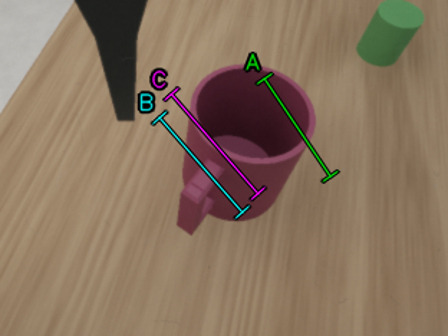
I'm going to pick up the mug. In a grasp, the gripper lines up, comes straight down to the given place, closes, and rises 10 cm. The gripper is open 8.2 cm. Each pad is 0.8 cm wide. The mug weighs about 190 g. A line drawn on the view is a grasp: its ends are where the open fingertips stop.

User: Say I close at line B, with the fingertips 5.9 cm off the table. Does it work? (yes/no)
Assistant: yes
